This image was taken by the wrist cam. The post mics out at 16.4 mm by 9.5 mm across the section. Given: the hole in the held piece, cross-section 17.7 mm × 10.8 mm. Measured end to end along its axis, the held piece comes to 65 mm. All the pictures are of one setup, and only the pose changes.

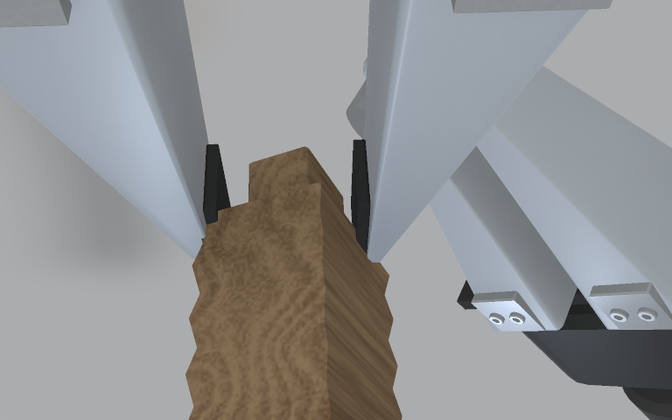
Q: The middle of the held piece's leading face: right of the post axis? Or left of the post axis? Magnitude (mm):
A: Left, 8.3 mm
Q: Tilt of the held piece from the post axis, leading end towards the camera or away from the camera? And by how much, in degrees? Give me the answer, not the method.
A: Away, 13 deg
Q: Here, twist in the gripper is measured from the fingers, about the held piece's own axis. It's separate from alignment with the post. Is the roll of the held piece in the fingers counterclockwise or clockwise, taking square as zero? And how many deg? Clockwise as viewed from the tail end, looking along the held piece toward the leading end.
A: Counterclockwise, 23 deg
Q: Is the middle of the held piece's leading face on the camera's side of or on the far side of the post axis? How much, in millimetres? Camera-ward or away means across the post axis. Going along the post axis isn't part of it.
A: Camera's side, 3.4 mm
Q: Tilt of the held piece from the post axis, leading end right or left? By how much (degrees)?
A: Left, 27 deg
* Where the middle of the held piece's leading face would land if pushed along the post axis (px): [346, 104]
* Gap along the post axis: 23.5 mm

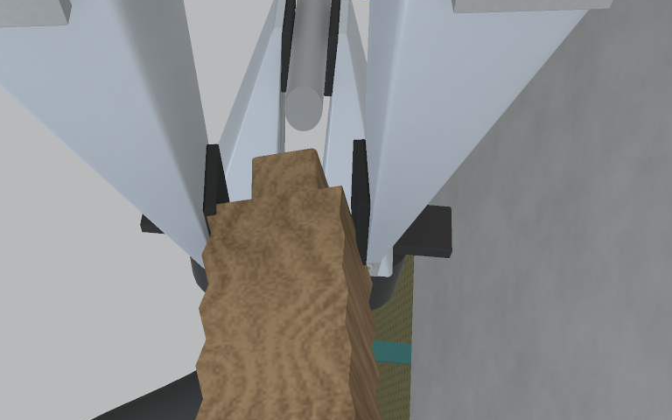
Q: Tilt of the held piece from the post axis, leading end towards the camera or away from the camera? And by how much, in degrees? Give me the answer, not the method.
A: 0 deg
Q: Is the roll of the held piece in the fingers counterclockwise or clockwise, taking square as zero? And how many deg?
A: Counterclockwise, 11 deg
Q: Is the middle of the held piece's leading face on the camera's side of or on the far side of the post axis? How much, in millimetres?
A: Camera's side, 10.4 mm
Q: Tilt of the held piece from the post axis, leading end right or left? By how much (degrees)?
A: Left, 5 deg
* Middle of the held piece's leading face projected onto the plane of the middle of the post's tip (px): [304, 79]
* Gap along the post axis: 30.0 mm

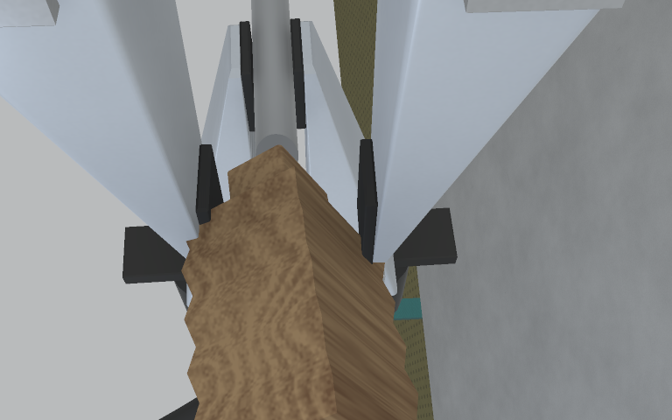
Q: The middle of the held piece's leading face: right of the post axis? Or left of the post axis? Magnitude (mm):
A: 0.0 mm
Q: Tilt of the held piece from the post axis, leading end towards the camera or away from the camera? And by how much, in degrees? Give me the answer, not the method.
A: Away, 8 deg
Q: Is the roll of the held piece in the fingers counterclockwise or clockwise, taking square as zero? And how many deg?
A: Counterclockwise, 29 deg
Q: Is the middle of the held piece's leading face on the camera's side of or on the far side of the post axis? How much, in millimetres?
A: Camera's side, 0.2 mm
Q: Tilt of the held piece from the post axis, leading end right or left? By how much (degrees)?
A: Left, 5 deg
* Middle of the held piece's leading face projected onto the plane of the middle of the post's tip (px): [277, 156]
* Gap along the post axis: 7.2 mm

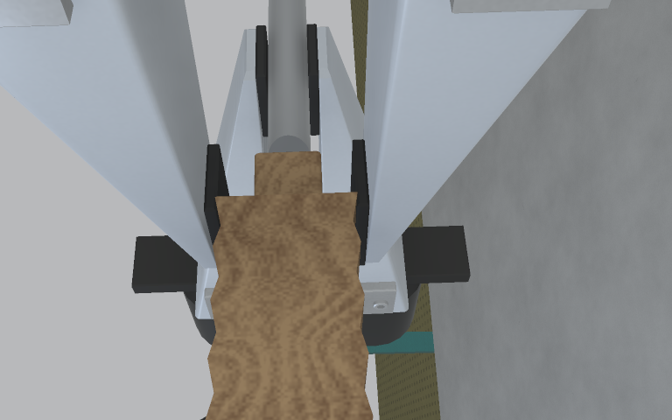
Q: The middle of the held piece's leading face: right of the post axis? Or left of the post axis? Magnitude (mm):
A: 0.0 mm
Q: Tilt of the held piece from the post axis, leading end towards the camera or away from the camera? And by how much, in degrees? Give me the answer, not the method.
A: 0 deg
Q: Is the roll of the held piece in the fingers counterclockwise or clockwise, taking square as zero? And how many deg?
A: 0 deg
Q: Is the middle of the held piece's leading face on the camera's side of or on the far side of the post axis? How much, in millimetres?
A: 0.0 mm
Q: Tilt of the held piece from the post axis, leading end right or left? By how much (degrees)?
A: 0 deg
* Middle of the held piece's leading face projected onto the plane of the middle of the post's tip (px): [289, 159]
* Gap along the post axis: 5.9 mm

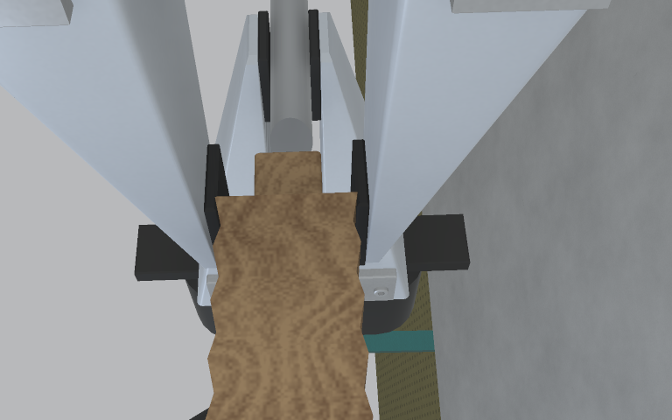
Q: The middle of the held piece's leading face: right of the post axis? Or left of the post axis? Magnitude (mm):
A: Left, 0.5 mm
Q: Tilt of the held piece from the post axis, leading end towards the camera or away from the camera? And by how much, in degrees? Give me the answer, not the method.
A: 0 deg
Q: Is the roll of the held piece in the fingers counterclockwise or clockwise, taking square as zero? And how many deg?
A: 0 deg
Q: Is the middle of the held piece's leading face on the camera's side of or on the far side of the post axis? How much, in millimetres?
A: Far side, 0.2 mm
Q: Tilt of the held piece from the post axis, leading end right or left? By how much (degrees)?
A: 0 deg
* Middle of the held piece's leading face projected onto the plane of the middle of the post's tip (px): [289, 143]
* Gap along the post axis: 10.6 mm

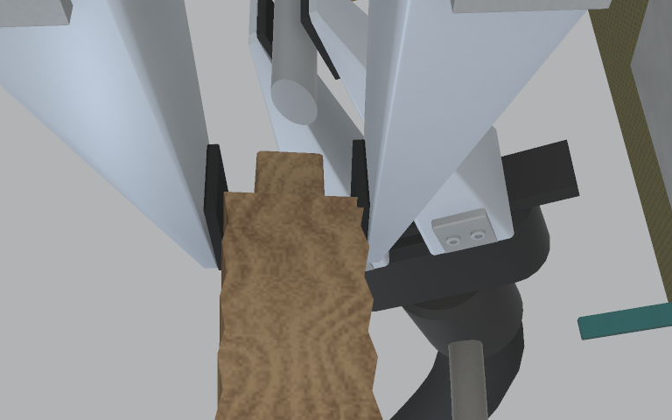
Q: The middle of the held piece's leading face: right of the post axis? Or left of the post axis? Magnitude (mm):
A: Left, 1.4 mm
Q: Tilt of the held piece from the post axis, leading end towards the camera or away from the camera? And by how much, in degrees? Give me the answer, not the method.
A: Towards, 1 deg
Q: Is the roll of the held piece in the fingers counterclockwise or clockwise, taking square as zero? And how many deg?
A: Clockwise, 7 deg
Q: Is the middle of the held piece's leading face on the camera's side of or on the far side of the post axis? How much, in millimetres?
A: Camera's side, 2.8 mm
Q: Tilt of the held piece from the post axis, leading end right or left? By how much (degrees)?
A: Left, 2 deg
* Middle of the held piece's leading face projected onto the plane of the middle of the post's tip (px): [288, 94]
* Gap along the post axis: 25.5 mm

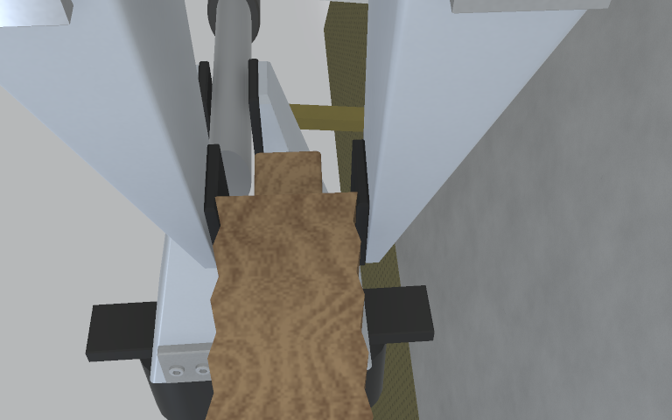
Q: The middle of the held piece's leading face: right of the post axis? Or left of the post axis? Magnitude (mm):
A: Right, 13.1 mm
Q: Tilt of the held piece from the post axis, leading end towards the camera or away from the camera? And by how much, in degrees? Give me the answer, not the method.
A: Towards, 11 deg
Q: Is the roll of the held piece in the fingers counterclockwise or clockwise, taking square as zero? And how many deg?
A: 0 deg
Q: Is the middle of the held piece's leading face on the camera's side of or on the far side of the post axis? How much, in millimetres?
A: Camera's side, 2.1 mm
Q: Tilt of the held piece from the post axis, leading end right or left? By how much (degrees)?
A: Right, 1 deg
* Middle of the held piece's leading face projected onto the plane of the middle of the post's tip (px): [289, 171]
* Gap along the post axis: 3.0 mm
